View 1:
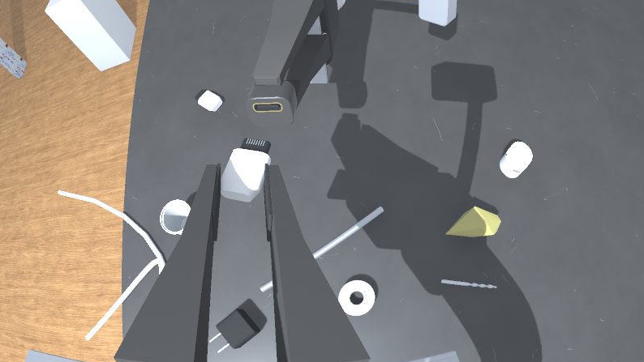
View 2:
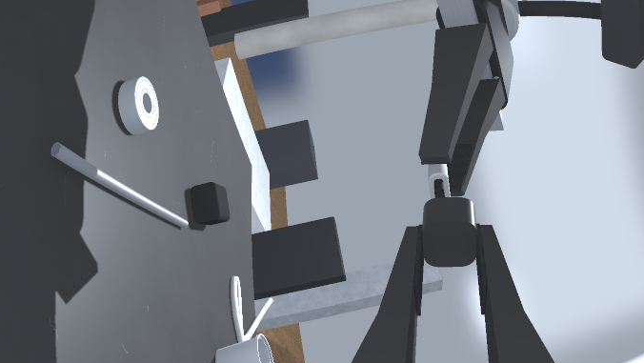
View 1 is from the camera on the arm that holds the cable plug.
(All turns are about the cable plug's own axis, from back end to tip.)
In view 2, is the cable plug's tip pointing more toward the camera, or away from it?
toward

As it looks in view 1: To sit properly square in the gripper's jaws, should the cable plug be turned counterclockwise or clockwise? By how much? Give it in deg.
clockwise, 11°

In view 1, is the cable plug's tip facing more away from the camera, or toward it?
away
